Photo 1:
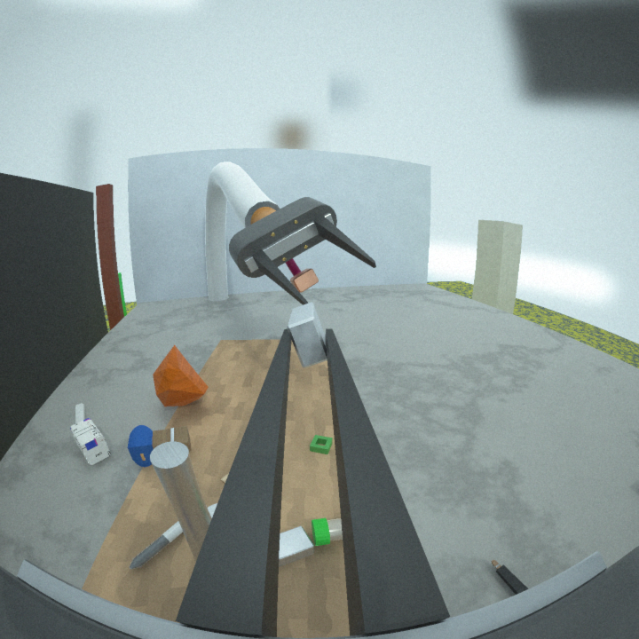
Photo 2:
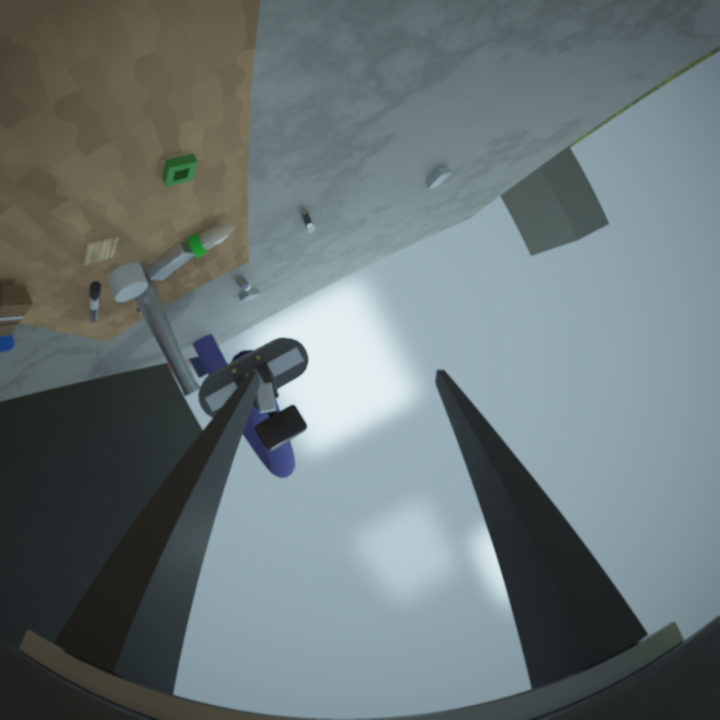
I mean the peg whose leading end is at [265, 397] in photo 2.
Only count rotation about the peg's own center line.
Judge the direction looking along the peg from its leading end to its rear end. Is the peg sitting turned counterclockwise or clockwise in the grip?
Clockwise
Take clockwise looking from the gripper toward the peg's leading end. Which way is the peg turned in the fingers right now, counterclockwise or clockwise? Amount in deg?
20° counterclockwise
